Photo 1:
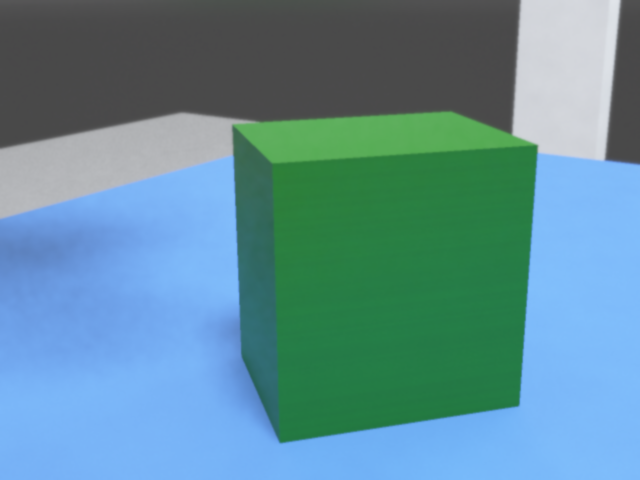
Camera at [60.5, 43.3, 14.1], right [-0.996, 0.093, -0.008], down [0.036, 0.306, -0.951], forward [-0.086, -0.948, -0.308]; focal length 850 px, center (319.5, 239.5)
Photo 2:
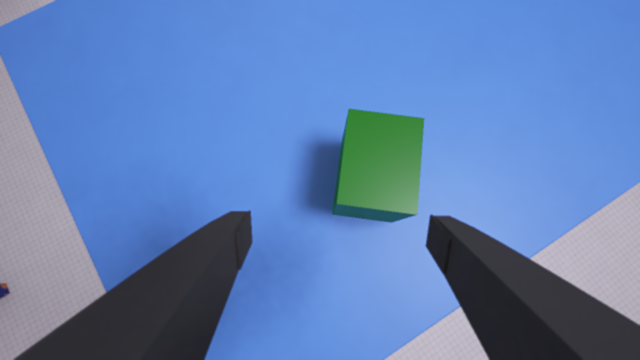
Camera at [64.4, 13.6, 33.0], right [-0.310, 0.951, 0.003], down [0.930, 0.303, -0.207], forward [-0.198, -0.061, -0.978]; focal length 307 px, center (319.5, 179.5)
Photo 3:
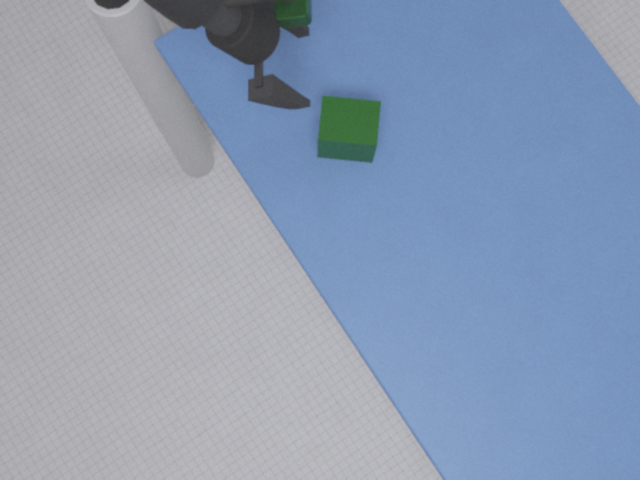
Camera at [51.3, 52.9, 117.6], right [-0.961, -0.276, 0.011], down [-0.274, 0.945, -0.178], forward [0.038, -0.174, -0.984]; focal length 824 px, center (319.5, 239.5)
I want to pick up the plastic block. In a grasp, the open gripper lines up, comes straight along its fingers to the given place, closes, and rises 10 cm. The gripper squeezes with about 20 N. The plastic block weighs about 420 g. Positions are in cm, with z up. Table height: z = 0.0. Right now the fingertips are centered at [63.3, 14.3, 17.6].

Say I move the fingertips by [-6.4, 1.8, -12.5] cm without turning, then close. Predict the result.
It's held firmly, and lifts cleanly.

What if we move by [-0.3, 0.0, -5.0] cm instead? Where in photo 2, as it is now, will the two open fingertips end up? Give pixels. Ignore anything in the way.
[270, 225] and [402, 228]

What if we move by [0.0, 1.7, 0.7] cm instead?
[282, 237] and [467, 241]

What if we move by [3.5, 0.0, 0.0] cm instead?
[226, 296] and [409, 300]

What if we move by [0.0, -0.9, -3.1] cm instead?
[249, 225] and [395, 228]

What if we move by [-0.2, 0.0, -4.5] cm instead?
[267, 228] and [403, 231]

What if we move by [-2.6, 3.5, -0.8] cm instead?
[334, 201] and [498, 204]

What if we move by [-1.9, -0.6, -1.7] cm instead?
[261, 192] and [415, 196]

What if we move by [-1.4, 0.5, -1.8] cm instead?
[276, 207] and [431, 211]
